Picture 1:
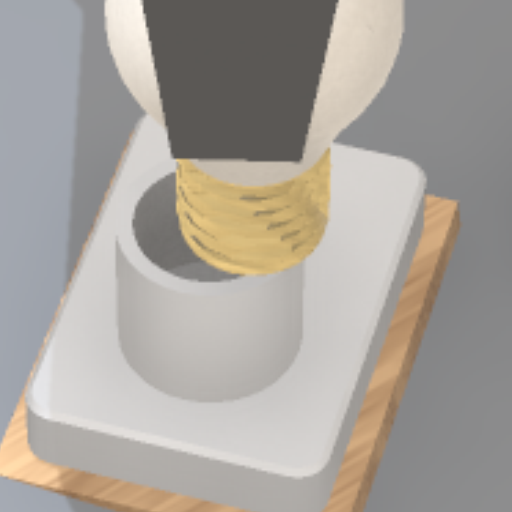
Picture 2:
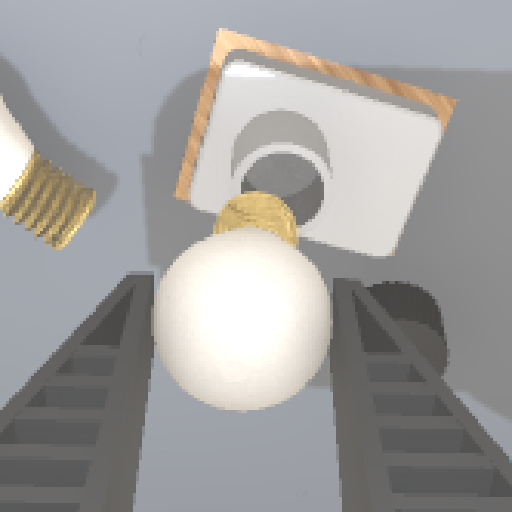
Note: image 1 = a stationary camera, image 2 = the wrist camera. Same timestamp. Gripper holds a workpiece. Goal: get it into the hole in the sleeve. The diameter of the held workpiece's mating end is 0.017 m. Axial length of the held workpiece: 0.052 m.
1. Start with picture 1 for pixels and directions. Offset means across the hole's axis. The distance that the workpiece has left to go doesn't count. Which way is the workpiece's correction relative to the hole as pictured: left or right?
Left
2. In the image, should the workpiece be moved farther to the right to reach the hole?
No
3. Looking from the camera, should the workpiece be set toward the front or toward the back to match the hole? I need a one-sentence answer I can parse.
It should be set toward the back.
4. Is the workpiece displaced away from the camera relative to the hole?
No
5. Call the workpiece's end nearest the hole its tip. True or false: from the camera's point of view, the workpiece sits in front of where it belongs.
True
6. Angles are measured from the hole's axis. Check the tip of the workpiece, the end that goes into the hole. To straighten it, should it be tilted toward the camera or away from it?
Toward the camera
